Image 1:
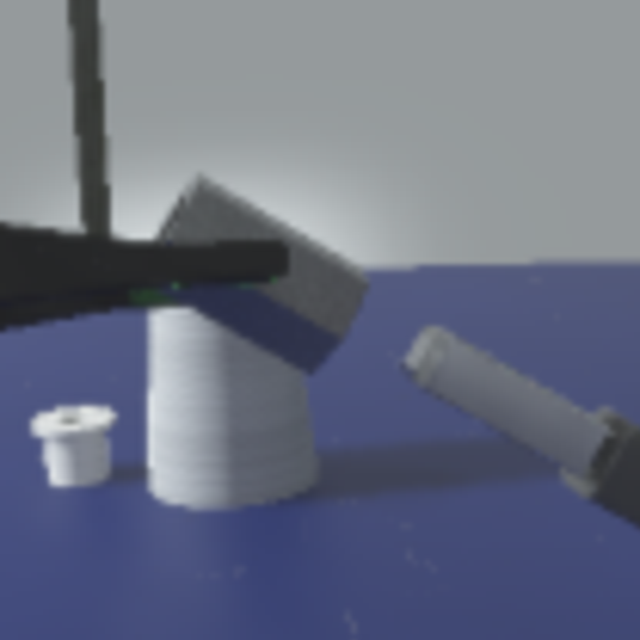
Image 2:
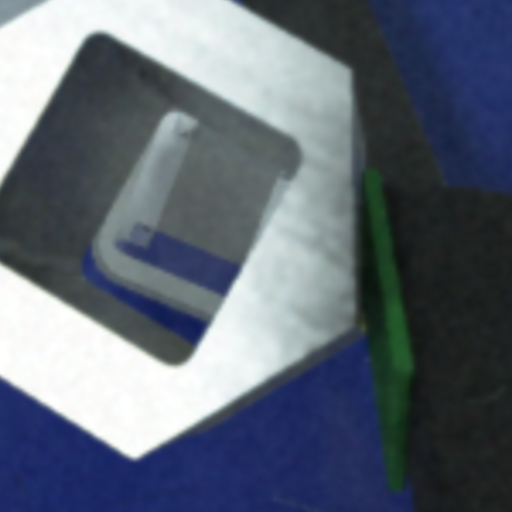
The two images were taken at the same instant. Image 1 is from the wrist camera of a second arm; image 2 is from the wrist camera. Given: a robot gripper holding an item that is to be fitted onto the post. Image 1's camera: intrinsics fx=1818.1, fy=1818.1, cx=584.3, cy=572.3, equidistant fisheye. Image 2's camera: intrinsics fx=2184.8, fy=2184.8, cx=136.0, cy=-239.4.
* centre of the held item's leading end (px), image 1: (338, 322)
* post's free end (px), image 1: (418, 350)
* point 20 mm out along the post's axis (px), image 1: (310, 289)
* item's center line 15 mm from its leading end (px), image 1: (253, 274)
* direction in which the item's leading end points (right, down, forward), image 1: [0.81, 0.44, 0.39]
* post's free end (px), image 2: (216, 202)
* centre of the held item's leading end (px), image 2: (204, 237)
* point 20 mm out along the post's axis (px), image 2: (226, 194)
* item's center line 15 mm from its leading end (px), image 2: (175, 219)
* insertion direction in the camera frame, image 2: [0.01, 0.22, 0.98]
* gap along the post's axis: 0.013 m
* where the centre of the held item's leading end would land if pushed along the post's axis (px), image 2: (200, 238)
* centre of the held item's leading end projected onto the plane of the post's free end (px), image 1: (410, 362)

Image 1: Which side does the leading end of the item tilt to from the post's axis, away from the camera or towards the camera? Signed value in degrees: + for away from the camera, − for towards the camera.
-6.6

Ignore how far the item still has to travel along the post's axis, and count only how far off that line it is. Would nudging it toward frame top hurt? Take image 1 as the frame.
No

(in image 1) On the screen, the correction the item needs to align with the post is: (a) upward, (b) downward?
(a) upward

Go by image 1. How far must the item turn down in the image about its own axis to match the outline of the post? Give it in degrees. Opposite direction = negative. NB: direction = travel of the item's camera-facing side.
-7.9

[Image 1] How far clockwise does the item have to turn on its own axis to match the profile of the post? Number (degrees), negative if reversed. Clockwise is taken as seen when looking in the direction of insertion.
-7.9

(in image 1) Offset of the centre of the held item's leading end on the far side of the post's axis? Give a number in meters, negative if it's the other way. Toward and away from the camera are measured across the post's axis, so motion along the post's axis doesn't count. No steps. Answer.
0.000

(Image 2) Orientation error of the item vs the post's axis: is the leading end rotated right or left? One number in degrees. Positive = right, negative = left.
6.1

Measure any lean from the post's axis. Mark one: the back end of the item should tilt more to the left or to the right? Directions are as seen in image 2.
right

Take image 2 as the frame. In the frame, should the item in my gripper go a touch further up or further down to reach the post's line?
up

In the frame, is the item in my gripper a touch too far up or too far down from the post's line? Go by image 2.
down

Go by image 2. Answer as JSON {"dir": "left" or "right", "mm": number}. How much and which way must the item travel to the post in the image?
{"dir": "right", "mm": 1}
